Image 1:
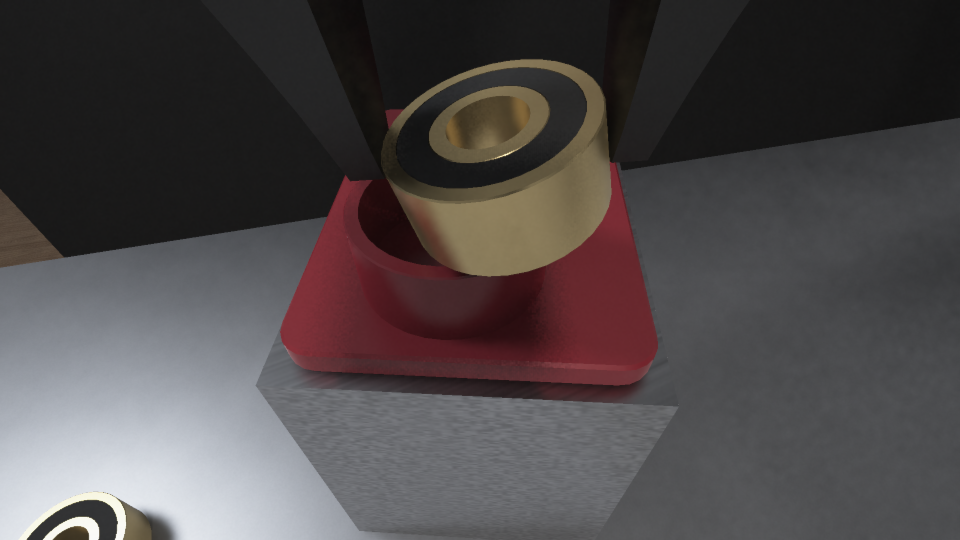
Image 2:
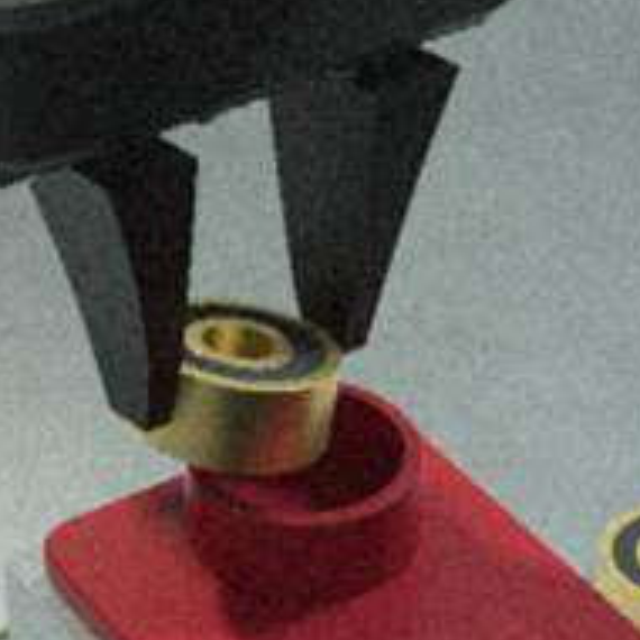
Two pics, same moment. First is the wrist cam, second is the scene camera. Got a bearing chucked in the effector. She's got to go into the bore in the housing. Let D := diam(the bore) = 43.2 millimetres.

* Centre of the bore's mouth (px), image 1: (448, 201)
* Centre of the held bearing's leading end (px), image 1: (509, 197)
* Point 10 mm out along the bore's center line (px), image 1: (445, 166)
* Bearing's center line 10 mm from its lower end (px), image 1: (498, 161)
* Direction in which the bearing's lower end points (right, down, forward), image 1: [0.26, 0.62, 0.74]
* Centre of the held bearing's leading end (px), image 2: (225, 424)
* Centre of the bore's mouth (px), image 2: (303, 448)
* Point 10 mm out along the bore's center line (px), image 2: (303, 411)
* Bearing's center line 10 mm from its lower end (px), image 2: (232, 382)
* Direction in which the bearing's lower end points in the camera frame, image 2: [-0.11, 0.92, 0.38]
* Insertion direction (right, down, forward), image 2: [0.07, 0.84, 0.54]
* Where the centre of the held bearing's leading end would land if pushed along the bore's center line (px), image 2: (226, 453)
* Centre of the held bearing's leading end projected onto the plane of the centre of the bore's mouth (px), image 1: (508, 224)
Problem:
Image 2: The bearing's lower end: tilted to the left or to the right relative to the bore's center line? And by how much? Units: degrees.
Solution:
10° left
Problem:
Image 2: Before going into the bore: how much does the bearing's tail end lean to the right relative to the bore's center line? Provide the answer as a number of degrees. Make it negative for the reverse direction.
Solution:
10
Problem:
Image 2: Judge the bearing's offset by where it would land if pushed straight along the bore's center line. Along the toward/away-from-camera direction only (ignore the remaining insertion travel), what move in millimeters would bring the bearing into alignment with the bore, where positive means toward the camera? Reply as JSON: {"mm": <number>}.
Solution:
{"mm": -1}
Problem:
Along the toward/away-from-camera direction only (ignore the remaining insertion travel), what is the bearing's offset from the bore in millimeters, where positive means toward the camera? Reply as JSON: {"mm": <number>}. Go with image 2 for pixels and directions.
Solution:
{"mm": 1}
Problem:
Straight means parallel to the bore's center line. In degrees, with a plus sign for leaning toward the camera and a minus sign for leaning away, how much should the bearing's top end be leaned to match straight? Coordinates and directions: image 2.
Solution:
+11°
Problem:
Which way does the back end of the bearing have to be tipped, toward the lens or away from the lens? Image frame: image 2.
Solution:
Toward the lens
